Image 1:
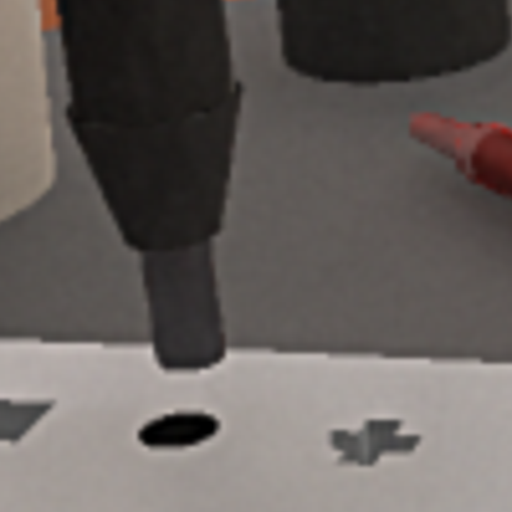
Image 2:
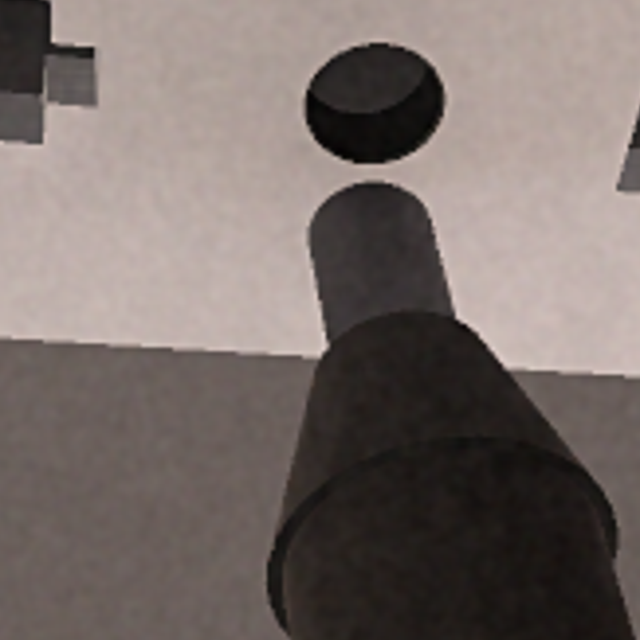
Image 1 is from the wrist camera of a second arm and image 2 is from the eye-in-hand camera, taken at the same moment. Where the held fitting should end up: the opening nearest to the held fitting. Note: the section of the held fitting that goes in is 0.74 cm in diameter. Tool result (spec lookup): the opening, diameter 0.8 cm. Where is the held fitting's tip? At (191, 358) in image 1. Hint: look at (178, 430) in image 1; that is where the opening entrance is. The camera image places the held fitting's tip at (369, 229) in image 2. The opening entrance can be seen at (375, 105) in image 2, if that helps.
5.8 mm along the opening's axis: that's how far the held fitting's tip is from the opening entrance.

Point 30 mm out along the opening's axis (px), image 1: (137, 154)
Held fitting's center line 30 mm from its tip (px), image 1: (151, 79)
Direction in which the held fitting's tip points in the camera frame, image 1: [0.08, 0.88, 0.48]
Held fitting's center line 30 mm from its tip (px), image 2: (451, 596)
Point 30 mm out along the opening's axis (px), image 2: (451, 433)
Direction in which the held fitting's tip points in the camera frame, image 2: [-0.20, -0.70, 0.69]
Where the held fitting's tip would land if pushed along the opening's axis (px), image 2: (357, 174)
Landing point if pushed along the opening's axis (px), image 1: (199, 409)
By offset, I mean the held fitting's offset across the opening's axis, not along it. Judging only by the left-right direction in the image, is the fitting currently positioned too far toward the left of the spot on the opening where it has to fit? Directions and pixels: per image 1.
No
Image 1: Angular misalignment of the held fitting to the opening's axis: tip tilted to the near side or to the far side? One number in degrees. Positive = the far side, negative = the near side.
-1.5
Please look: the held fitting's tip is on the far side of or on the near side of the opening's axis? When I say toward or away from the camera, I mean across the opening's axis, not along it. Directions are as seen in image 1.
Far side
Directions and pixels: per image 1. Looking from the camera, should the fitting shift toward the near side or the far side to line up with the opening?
Near side
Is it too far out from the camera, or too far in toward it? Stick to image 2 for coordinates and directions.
Too far out from the camera, 4.6 mm.
